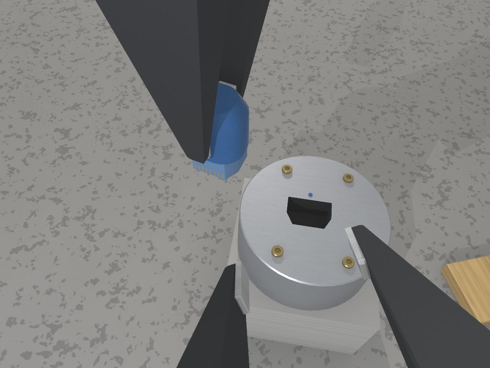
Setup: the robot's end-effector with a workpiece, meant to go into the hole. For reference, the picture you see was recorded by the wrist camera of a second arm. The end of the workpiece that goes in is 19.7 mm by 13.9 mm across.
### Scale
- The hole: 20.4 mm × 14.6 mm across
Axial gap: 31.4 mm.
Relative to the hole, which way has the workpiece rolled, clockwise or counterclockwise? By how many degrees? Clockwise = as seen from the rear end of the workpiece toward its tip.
Clockwise, 15.0°
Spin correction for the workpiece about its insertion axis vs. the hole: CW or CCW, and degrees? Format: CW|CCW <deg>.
CCW 15.0
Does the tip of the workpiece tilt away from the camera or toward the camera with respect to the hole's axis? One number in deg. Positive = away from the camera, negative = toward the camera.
3.0
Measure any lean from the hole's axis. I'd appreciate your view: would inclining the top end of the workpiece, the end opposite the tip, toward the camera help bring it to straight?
No
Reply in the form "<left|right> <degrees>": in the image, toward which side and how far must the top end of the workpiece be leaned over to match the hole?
right 2.0
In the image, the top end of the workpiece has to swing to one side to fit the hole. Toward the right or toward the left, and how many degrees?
Toward the right, 2.0°
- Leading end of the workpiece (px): (217, 161)
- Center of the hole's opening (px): (309, 212)
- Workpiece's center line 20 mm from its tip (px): (213, 127)
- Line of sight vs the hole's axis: 34.1°
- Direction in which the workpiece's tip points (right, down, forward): [0.01, 0.55, 0.83]
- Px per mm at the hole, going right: 2.2
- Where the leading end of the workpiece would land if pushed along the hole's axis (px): (218, 205)
